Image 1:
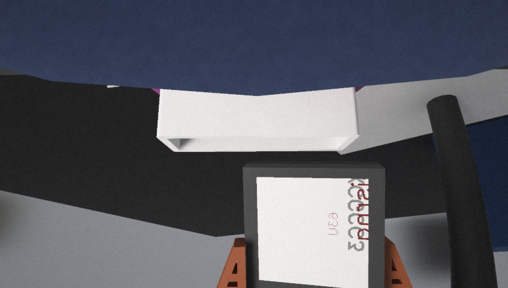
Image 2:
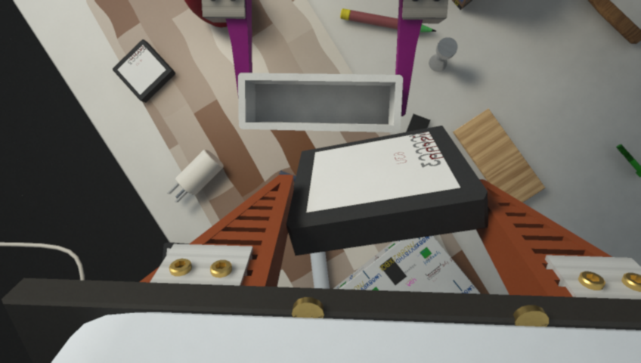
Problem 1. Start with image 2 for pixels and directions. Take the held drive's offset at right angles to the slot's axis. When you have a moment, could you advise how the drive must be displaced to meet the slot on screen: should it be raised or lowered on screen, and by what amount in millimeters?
Raised, 17.7 mm
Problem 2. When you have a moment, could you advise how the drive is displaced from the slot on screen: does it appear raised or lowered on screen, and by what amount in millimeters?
Lowered, 17.7 mm
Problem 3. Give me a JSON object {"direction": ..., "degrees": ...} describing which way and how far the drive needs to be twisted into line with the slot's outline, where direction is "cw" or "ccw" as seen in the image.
{"direction": "cw", "degrees": 12}
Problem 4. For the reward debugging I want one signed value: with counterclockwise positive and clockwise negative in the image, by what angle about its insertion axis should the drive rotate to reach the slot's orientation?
-12°
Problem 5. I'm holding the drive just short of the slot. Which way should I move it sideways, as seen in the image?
Left.
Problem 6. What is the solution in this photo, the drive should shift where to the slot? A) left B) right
A
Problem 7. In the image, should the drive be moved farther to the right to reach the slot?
No
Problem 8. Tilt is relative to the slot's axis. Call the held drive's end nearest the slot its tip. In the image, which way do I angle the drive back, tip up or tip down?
Tip down
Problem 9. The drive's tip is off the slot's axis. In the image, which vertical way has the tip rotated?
Up
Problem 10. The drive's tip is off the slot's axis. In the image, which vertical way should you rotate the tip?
Down
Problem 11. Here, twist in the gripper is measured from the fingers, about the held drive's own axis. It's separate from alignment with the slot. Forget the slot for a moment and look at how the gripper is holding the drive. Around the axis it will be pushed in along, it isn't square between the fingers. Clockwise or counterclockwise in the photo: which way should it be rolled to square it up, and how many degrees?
clockwise, 12 degrees
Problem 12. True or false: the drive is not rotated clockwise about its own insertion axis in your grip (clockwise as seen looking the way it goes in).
True
